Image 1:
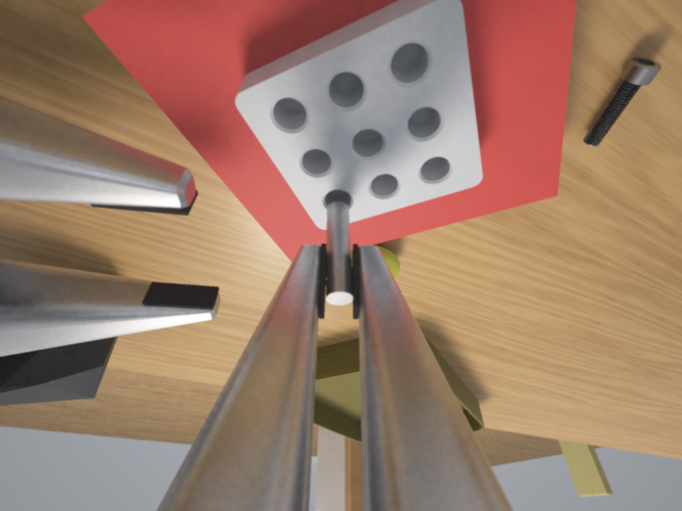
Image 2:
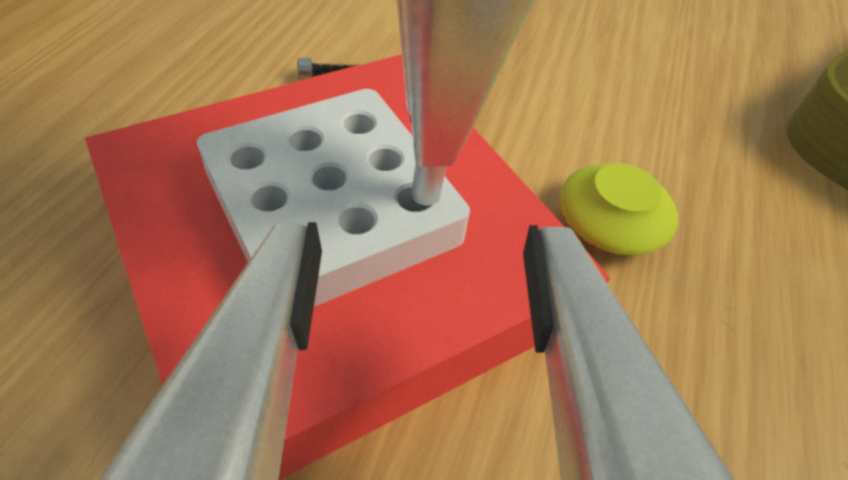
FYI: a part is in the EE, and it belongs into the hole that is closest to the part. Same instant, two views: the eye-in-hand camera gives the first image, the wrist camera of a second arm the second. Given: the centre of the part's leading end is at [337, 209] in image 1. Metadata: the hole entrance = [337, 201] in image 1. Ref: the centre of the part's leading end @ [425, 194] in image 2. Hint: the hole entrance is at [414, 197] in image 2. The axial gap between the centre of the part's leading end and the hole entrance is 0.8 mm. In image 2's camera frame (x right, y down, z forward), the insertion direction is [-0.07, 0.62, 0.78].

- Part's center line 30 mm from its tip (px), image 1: [339, 281]
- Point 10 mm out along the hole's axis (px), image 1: [337, 221]
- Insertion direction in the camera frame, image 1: [0.01, -0.77, 0.64]
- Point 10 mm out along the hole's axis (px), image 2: [416, 170]
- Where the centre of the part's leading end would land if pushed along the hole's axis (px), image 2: [425, 196]
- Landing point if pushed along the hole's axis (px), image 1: [337, 207]
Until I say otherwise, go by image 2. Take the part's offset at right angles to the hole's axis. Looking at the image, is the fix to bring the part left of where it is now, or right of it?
The fix is to bring it left.
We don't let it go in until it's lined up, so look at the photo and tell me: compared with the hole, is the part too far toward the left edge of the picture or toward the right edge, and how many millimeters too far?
Toward the right edge, 2.9 mm
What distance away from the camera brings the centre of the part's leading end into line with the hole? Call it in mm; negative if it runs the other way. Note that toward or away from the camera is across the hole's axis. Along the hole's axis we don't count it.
-0.5
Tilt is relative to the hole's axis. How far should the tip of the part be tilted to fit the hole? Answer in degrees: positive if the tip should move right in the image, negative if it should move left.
+3°
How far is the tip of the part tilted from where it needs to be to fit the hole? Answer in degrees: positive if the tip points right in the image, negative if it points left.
-3°
